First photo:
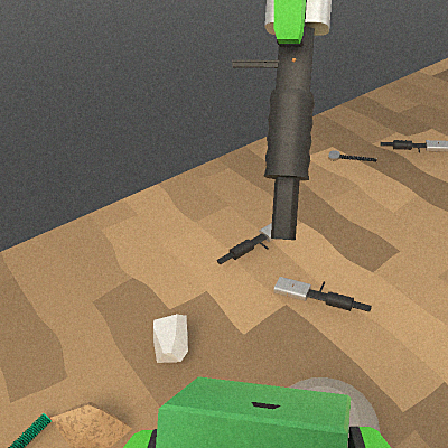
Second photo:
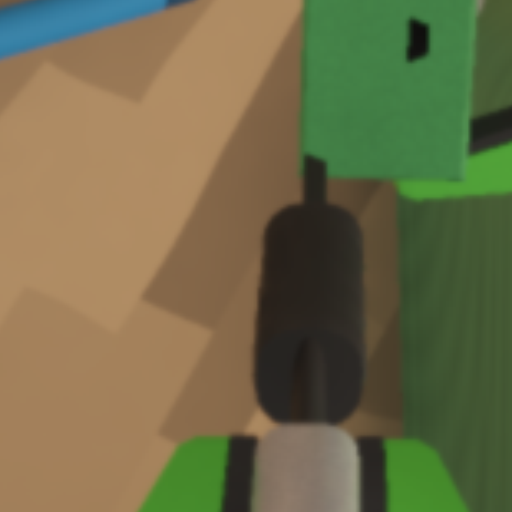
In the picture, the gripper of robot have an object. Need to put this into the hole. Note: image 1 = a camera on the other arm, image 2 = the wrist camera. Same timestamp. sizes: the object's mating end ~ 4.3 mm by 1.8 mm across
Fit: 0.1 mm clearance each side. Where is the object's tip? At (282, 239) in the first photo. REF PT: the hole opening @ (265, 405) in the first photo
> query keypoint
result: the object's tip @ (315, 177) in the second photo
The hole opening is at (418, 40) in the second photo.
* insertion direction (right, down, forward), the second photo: [-0.02, -0.30, 0.95]
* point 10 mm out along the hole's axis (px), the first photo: (269, 339)
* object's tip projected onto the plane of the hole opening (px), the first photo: (271, 387)
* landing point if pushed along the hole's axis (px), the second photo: (319, 44)
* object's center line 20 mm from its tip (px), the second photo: (310, 332)
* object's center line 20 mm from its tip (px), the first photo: (290, 122)
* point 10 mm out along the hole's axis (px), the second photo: (424, 86)
